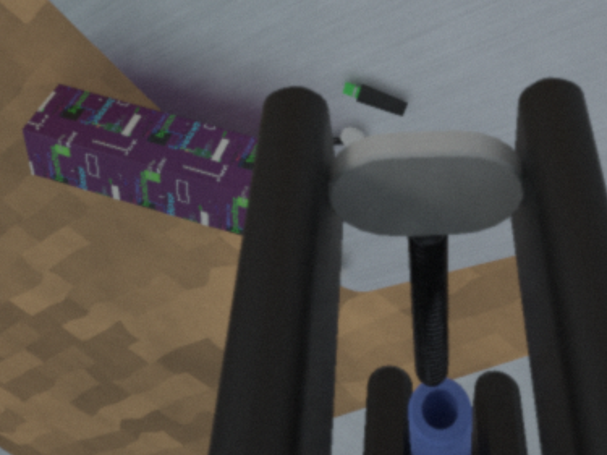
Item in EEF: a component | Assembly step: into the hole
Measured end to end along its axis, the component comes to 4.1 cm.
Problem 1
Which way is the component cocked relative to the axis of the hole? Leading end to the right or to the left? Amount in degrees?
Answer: 0°

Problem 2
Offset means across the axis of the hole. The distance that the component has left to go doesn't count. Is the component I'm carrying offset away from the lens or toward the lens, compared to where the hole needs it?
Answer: It's offset away from the lens.

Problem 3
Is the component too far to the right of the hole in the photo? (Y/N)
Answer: N

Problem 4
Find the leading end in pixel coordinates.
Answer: x=431, y=369

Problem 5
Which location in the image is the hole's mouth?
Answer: x=440, y=409

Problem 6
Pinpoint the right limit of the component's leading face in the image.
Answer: x=448, y=369

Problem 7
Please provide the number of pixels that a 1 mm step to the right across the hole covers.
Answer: 8.6

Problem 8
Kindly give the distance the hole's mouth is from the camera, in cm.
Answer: 11.3 cm

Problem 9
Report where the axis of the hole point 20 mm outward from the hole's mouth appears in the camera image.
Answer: x=438, y=321

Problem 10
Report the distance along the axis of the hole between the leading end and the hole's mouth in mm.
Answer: 4 mm

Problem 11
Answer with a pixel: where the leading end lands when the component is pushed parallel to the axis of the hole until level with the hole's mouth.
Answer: x=432, y=387
